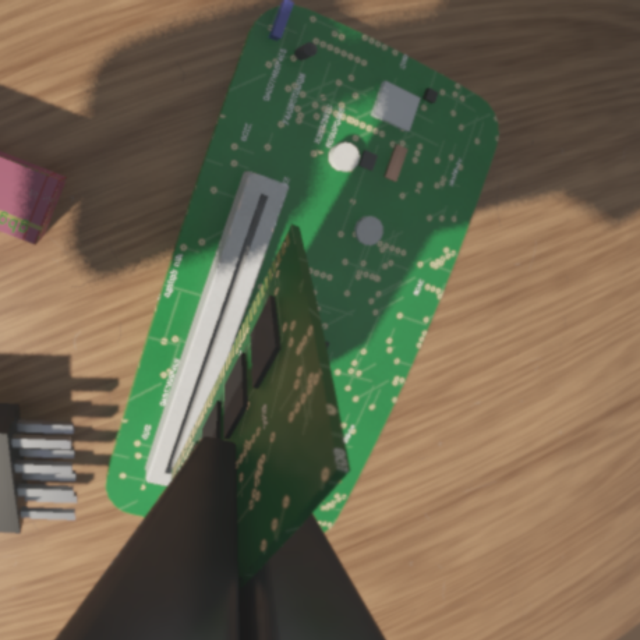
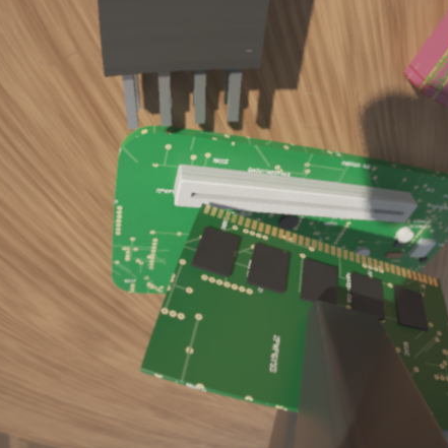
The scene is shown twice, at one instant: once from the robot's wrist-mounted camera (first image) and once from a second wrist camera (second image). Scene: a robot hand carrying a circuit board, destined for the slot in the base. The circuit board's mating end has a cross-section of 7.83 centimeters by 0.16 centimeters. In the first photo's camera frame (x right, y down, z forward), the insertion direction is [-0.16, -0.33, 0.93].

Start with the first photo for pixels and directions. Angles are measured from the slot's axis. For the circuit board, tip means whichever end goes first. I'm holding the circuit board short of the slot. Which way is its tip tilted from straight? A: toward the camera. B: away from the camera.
A
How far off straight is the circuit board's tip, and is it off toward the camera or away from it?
16°, toward the camera
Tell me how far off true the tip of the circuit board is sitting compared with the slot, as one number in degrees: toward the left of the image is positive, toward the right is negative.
-15°
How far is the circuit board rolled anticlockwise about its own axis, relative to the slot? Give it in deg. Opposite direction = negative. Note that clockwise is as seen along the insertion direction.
1
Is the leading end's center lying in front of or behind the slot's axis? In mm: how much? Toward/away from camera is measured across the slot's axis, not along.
0 mm
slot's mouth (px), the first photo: (211, 346)
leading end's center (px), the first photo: (222, 373)
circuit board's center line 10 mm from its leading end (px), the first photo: (222, 406)
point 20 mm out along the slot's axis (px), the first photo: (224, 379)
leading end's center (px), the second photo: (329, 246)
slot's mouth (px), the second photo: (312, 205)
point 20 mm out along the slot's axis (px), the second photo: (332, 254)
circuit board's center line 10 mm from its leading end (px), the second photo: (329, 270)
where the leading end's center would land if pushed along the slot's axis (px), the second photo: (312, 205)
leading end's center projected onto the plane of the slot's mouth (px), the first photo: (211, 345)
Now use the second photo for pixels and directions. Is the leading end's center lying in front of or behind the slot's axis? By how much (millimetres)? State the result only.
0 mm
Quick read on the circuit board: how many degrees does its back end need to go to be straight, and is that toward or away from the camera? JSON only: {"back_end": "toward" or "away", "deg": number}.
{"back_end": "away", "deg": 16}
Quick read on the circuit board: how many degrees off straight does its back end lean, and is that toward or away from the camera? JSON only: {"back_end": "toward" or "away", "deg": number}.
{"back_end": "toward", "deg": 16}
